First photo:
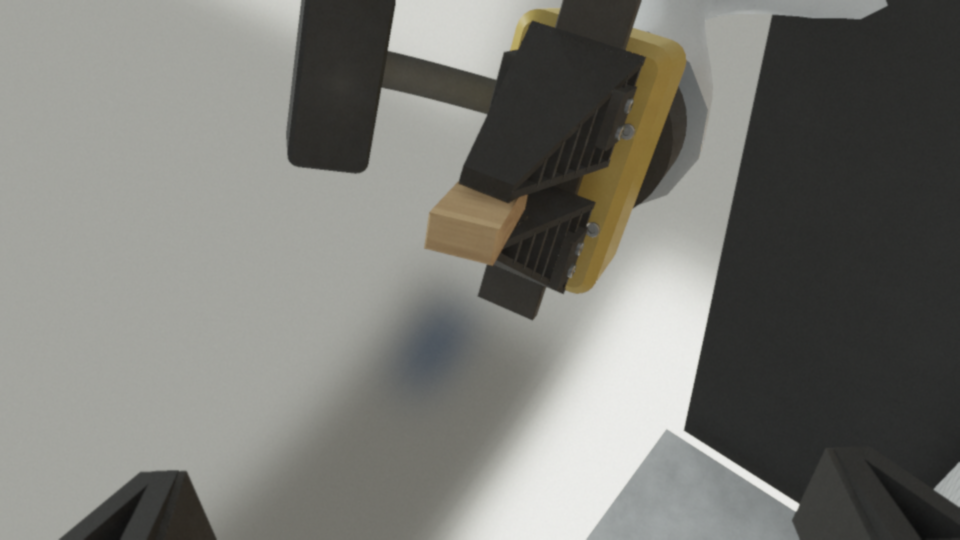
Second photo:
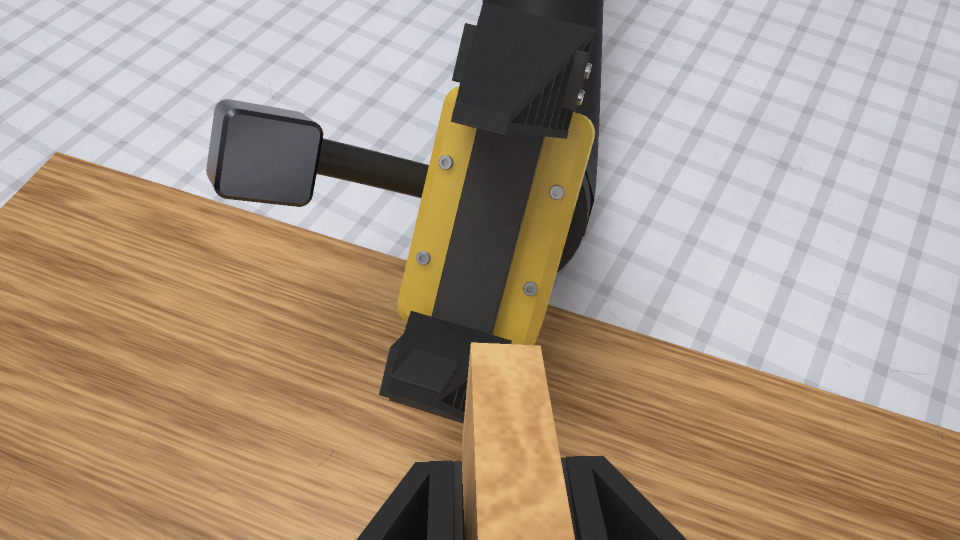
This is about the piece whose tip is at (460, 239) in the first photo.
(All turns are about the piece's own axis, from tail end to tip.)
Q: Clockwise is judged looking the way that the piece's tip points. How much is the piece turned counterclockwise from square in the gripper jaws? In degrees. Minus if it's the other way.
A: -5
